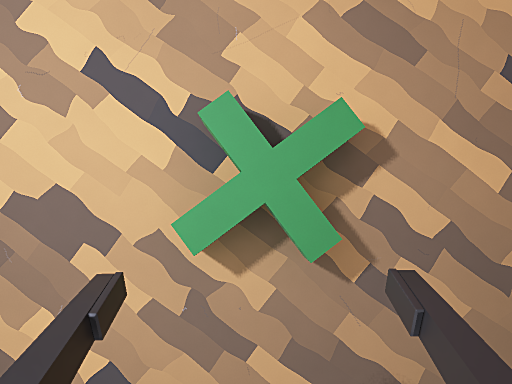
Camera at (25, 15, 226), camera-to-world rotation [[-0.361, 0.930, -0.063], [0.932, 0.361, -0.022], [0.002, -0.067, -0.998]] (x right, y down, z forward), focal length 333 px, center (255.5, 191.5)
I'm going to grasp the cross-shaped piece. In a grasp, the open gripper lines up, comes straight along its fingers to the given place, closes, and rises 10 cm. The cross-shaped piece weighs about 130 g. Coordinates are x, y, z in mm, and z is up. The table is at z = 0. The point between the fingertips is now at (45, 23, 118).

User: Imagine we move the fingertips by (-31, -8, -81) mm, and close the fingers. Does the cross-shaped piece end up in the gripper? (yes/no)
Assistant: no

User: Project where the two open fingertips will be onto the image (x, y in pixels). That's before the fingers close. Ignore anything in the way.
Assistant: (188, 196) and (334, 194)
